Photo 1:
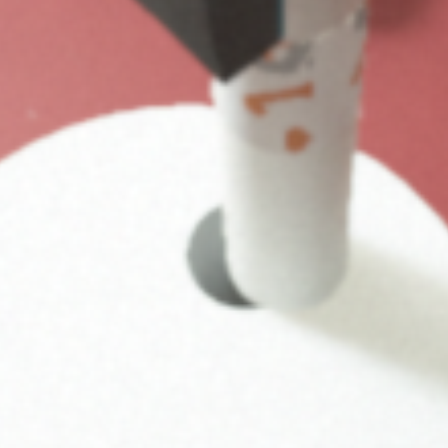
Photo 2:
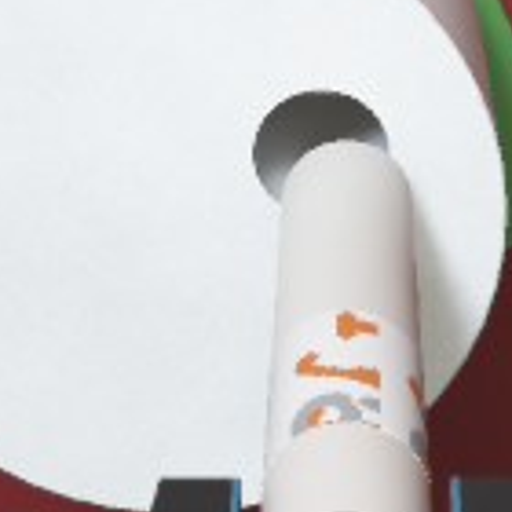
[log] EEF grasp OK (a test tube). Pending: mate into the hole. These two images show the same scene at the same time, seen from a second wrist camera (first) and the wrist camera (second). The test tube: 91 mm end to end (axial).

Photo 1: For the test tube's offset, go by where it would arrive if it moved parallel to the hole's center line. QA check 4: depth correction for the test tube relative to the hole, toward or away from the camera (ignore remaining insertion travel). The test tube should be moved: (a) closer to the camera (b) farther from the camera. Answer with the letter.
b
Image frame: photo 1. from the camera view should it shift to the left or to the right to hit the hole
to the left
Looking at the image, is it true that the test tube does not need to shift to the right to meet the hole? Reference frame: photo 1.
Yes
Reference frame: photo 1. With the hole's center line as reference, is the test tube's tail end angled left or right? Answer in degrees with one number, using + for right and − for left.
0
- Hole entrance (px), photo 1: (246, 253)
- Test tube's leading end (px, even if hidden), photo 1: (289, 259)
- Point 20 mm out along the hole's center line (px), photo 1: (242, 186)
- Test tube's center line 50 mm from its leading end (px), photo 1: (287, 66)
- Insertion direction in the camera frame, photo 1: [0.00, 0.39, 0.92]
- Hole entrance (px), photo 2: (321, 154)
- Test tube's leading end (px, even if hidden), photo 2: (347, 198)
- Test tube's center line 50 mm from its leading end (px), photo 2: (346, 401)
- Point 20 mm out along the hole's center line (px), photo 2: (319, 224)
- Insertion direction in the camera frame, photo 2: [0.00, -0.47, 0.88]
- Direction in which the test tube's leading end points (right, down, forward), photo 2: [0.00, -0.47, 0.88]
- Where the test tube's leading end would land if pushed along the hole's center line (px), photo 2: (347, 192)
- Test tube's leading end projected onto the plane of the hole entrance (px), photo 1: (289, 264)
